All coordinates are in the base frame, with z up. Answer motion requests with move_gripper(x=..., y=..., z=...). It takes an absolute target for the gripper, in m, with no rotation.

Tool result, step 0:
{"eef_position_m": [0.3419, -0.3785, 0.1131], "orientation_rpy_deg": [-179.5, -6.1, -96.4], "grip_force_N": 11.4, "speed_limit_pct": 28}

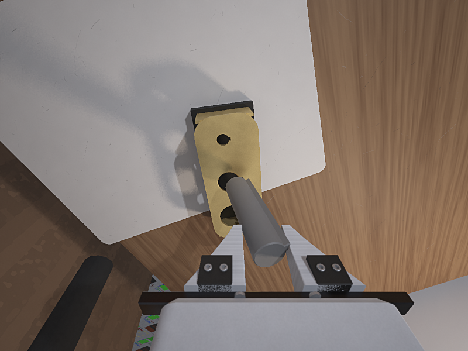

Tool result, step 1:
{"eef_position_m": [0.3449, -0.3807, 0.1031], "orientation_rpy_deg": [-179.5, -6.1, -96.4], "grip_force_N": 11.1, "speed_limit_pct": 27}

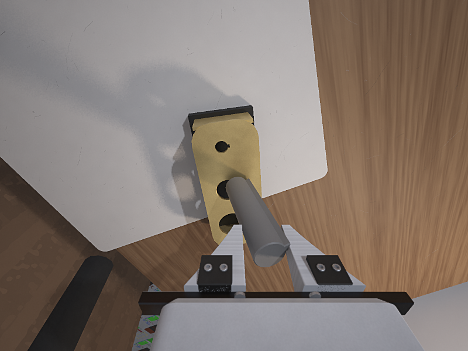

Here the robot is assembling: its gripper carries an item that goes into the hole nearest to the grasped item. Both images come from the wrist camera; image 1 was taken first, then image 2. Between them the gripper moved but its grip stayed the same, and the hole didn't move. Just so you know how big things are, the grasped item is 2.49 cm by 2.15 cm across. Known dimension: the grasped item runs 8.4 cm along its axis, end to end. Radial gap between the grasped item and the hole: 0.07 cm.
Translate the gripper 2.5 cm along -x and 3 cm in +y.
move_gripper(x=0.3199, y=-0.3507, z=0.1031)
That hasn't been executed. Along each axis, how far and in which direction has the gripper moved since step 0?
[0.0030, -0.0022, -0.0100]
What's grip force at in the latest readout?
11.1 N
